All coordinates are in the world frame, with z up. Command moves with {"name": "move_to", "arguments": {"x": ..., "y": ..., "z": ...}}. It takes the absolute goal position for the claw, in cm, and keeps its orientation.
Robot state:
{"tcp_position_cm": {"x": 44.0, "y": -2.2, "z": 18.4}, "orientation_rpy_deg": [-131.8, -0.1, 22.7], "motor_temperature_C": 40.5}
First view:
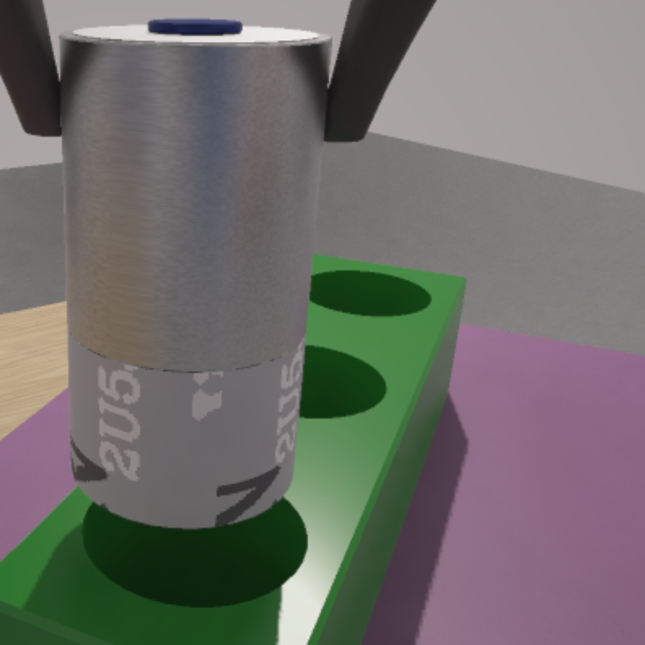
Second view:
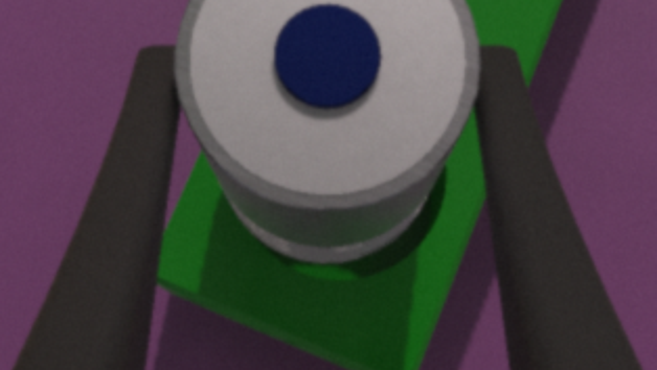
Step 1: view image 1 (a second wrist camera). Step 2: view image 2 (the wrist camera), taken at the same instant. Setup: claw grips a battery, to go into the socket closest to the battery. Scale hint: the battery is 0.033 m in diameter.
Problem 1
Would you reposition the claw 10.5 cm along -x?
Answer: {"name": "move_to", "arguments": {"x": 33.5, "y": -2.2, "z": 18.4}}
